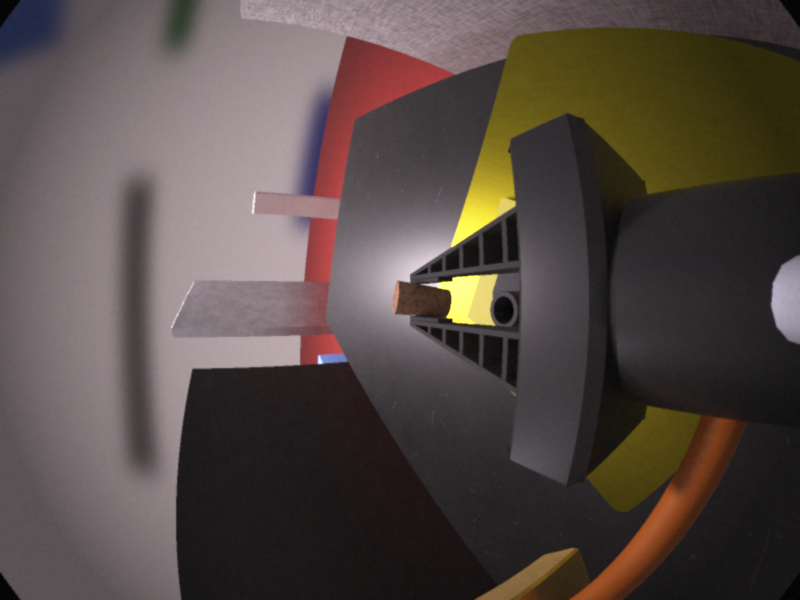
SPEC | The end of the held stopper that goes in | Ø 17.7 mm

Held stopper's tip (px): (447, 303)
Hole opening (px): (503, 310)
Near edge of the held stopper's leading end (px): (451, 302)
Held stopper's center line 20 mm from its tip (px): (413, 299)
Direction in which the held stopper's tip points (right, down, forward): [0.98, 0.11, 0.17]
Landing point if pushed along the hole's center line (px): (500, 302)
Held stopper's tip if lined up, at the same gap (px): (449, 311)

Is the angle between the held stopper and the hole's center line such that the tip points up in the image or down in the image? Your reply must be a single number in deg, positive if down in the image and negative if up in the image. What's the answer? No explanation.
+7

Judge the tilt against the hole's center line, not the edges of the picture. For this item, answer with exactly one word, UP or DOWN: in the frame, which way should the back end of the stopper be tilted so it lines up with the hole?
DOWN

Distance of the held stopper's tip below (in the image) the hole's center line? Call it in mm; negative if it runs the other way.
-4.8

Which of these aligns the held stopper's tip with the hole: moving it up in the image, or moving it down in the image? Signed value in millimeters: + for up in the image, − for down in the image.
-4.8

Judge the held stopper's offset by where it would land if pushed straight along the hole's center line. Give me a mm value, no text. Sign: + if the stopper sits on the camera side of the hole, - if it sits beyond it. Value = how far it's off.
-2.6

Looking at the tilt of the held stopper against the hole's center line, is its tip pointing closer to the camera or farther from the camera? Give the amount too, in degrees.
18° closer

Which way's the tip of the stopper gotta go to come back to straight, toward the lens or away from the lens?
Away
